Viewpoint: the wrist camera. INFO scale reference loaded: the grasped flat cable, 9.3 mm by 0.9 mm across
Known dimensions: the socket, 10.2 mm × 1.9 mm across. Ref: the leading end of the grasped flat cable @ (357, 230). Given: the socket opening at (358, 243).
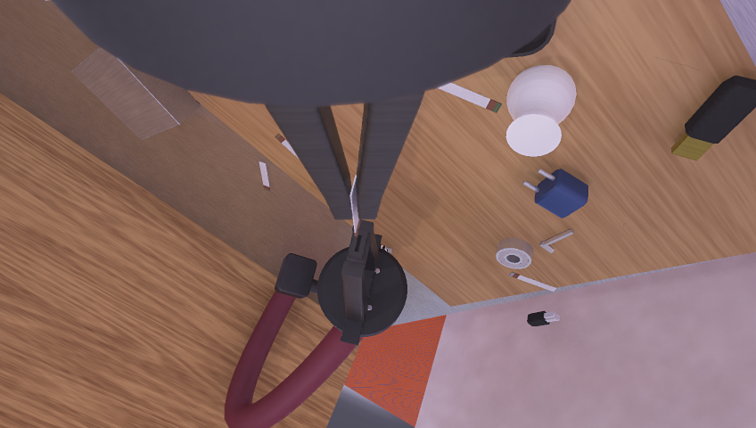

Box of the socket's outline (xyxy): [354, 234, 361, 251]
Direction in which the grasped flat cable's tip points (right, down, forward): [-0.02, 0.37, 0.93]
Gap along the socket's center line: 21.1 mm
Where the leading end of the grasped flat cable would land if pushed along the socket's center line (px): (358, 242)

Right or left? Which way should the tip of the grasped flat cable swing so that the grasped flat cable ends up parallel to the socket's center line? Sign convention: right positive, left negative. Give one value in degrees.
0

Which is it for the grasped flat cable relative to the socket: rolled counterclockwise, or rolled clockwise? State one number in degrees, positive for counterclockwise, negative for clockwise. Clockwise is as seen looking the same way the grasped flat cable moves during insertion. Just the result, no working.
0

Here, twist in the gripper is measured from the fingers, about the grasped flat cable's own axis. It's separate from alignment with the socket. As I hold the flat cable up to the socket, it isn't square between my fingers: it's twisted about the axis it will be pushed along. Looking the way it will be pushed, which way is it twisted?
Clockwise
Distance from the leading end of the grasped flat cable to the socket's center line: 0.4 mm
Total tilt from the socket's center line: 0°
